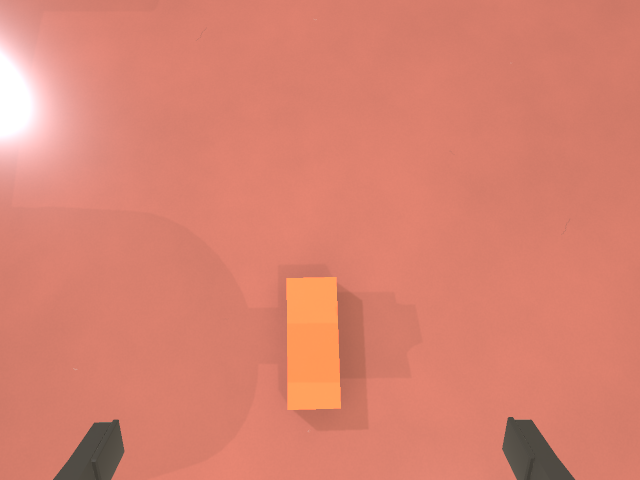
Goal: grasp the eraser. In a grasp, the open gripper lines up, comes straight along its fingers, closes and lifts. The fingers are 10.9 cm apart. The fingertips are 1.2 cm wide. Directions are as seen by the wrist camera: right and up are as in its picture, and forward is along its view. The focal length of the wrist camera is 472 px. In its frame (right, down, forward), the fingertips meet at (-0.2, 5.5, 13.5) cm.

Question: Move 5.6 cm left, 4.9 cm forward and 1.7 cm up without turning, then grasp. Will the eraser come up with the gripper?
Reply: No
